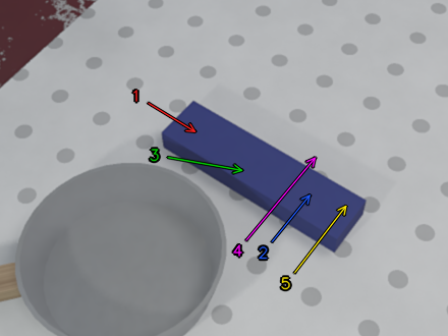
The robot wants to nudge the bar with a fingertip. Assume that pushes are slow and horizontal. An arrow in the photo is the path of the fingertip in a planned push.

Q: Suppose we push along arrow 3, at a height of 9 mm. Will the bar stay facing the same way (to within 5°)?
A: No.
